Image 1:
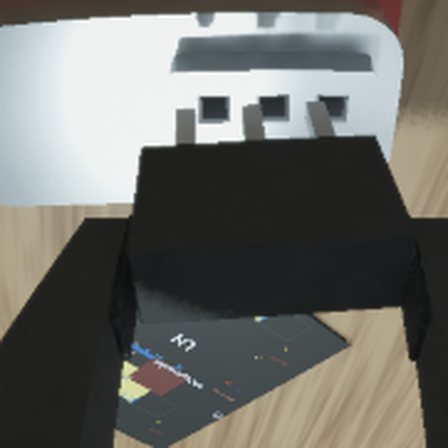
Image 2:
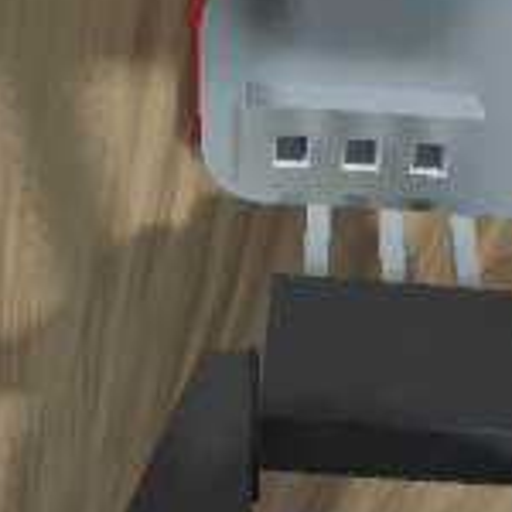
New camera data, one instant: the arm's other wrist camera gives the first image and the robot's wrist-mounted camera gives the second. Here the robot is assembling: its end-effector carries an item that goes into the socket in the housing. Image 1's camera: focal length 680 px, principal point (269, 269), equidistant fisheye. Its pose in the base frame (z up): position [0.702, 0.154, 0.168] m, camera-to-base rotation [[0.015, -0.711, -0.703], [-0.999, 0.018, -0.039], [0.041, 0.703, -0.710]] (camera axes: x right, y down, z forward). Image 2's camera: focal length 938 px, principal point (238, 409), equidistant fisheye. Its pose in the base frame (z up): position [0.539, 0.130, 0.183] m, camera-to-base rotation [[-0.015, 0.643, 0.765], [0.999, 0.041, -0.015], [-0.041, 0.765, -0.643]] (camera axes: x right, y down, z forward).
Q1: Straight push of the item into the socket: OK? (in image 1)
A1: No. Tilt the item's back end 3° left and 3° farther from the camera, pivoting on its leading end. Shift the item 4.4 mm right and 5.7 mm farther from the camera. Then push it straight in.

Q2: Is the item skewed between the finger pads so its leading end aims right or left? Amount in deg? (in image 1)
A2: Left, 5°
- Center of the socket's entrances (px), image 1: (273, 108)
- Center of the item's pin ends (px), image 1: (250, 112)
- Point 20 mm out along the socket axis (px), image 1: (278, 165)
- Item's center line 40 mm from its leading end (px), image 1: (269, 247)
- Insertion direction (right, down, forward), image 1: [-0.04, -0.70, 0.71]
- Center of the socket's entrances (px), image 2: (361, 154)
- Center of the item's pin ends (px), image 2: (389, 218)
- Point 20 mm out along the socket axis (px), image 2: (368, 227)
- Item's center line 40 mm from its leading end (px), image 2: (394, 411)
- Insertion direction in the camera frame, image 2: [0.04, -0.76, 0.64]
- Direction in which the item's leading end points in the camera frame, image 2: [0.09, -0.80, 0.59]
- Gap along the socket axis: 10.4 mm
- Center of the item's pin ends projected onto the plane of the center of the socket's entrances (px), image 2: (385, 181)
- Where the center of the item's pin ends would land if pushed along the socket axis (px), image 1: (250, 85)
